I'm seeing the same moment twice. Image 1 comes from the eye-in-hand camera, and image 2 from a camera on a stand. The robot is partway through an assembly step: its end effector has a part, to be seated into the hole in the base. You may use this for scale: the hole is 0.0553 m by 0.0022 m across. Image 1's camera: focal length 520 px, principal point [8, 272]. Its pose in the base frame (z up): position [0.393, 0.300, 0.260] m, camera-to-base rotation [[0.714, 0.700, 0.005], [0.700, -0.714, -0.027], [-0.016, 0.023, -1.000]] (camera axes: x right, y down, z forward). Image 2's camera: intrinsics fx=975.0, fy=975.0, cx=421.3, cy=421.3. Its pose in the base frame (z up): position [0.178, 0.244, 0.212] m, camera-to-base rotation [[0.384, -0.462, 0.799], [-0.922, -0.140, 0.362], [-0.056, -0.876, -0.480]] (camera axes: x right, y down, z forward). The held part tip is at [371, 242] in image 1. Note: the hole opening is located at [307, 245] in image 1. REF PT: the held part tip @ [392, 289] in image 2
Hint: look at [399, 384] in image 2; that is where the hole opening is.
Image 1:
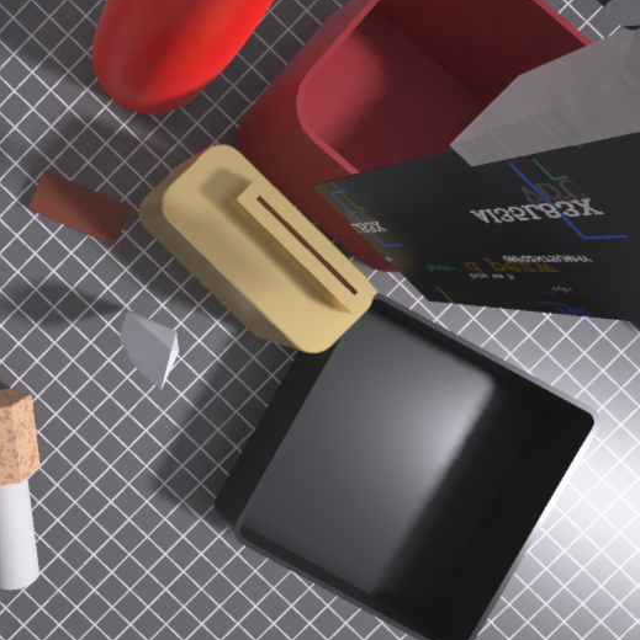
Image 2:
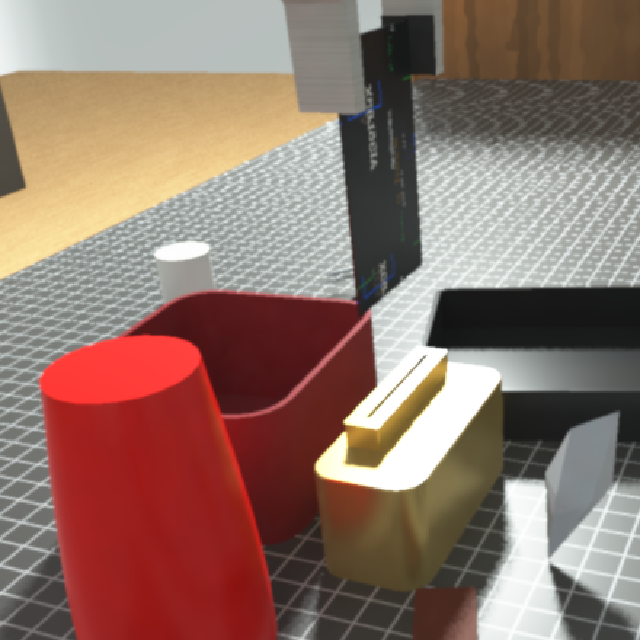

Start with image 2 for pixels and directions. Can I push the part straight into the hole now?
Yes. It's lined up and straight, so guide it straight in.
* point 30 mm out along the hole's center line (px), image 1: [356, 242]
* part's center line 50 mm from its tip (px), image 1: [520, 235]
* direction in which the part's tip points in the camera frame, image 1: [0.01, -0.02, 1.00]
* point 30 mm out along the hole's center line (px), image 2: [393, 309]
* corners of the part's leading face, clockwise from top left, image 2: [359, 316], [419, 265], [421, 265], [362, 316]
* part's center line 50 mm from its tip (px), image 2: [381, 146]
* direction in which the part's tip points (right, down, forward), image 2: [0.06, 0.88, 0.47]
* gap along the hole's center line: 37.4 mm
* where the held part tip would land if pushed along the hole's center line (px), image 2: [399, 384]
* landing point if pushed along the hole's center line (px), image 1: [307, 245]
